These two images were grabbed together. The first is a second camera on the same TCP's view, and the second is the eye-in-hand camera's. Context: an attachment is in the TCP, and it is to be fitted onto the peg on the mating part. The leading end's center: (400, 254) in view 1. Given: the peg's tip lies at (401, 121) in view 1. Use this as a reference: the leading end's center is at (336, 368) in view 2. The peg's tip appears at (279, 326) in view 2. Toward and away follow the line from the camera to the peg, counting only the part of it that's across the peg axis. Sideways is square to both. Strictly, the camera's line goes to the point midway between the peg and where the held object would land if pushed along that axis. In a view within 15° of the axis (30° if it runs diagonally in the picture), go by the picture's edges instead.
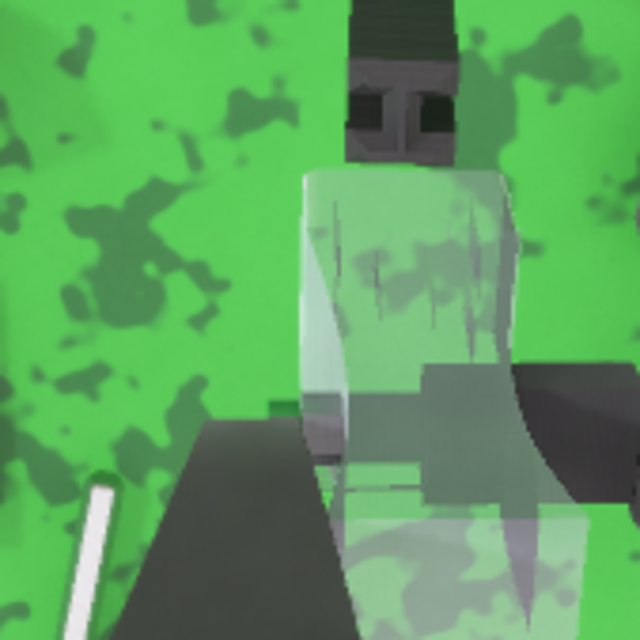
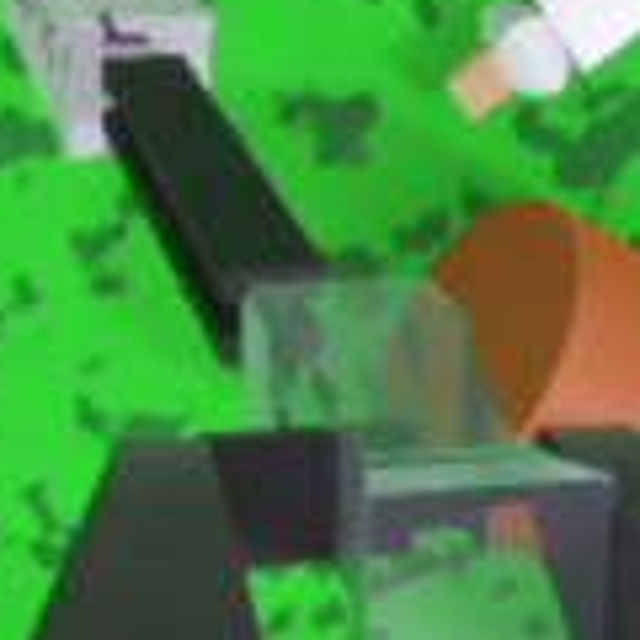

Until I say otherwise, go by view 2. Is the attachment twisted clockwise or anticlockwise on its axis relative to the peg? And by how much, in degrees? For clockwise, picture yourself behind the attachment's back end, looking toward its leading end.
0.0°

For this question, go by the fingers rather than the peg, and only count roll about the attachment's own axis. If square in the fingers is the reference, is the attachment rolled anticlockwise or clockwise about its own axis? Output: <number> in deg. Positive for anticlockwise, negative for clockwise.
0.6

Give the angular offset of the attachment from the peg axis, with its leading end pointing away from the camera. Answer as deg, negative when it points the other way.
7.3

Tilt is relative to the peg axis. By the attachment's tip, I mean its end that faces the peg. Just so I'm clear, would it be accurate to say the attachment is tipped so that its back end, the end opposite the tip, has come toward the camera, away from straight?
Yes

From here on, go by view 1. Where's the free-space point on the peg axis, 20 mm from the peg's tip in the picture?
(404, 230)

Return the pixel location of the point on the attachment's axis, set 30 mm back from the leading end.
(436, 533)

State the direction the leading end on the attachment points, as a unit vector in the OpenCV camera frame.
[-0.08, -0.49, 0.87]

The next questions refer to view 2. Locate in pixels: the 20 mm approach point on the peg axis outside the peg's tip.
(350, 446)

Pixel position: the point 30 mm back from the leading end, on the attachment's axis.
(449, 547)

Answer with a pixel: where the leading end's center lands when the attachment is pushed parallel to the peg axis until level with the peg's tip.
(282, 281)

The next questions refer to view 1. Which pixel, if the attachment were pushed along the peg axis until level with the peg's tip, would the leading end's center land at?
(398, 169)

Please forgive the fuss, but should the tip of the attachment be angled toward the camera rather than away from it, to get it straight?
No
